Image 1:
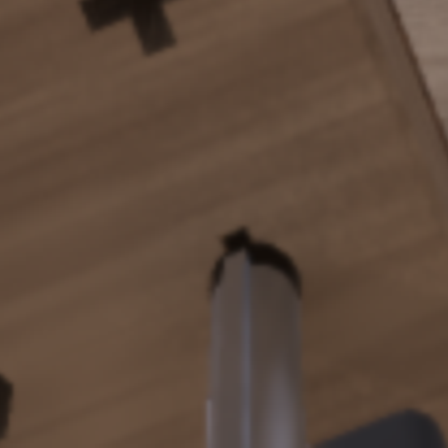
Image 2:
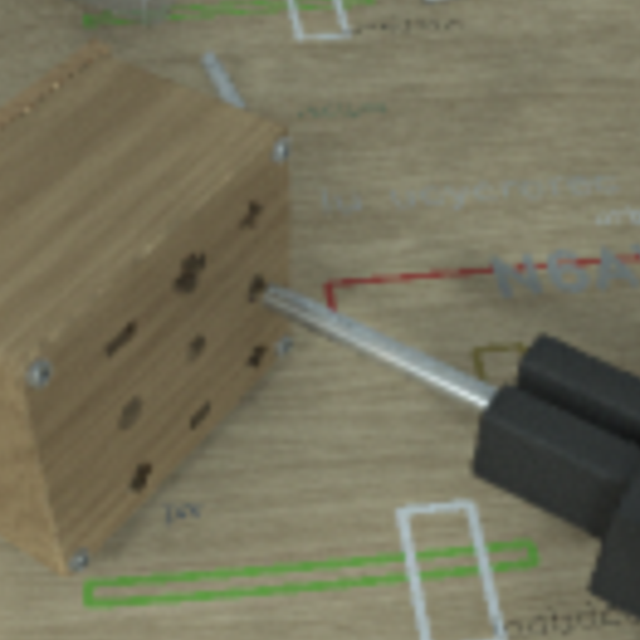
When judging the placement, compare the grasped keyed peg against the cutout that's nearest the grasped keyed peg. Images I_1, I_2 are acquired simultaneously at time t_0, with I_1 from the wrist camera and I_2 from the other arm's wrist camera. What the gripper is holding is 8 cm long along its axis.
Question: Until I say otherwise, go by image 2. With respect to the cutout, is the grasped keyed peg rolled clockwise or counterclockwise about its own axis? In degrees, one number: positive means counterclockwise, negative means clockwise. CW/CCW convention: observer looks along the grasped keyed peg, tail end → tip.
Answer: 0
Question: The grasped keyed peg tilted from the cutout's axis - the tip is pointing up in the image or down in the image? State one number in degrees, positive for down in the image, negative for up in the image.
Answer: 0
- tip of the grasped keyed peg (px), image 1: (255, 307)
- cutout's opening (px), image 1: (255, 288)
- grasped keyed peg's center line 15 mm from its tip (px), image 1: (255, 377)
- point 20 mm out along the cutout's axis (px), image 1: (256, 379)
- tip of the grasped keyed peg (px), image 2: (269, 295)
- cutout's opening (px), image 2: (255, 288)
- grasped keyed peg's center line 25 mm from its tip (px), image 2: (349, 334)
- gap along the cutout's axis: 4.3 mm
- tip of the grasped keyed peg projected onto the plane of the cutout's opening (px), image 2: (255, 289)
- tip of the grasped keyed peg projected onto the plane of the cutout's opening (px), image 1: (254, 289)
